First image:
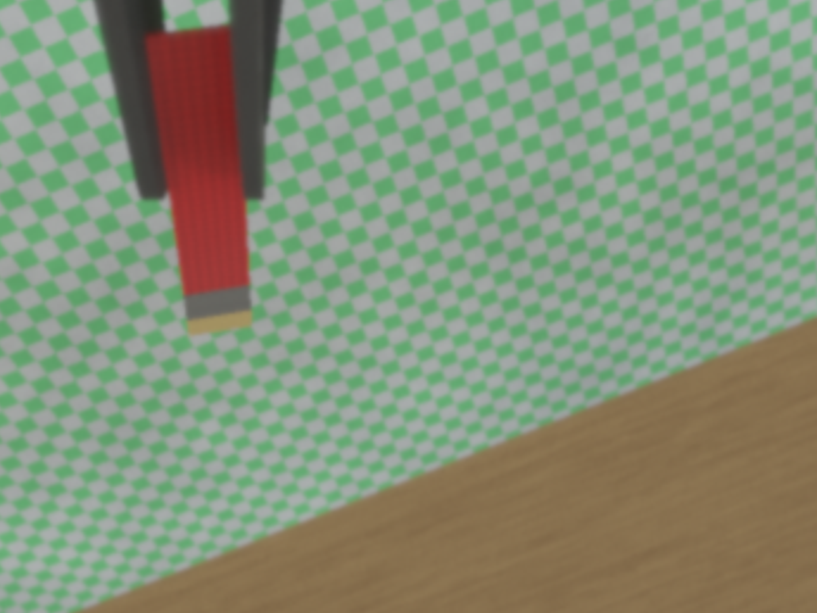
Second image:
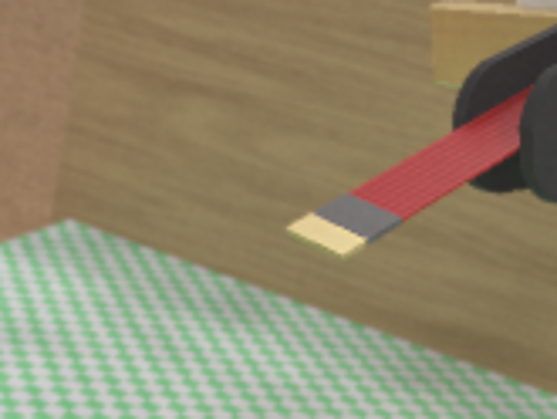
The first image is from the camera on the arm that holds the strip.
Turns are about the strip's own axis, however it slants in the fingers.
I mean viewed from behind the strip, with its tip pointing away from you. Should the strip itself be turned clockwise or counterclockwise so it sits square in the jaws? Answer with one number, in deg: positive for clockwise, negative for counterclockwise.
12

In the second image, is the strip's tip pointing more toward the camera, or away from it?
toward

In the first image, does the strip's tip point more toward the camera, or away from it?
away

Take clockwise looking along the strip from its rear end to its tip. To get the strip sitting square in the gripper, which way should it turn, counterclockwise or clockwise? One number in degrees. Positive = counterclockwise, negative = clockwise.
-12

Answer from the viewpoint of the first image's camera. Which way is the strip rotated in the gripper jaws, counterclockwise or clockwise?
counterclockwise

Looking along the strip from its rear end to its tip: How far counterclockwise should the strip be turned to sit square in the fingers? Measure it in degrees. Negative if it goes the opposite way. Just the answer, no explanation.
-12
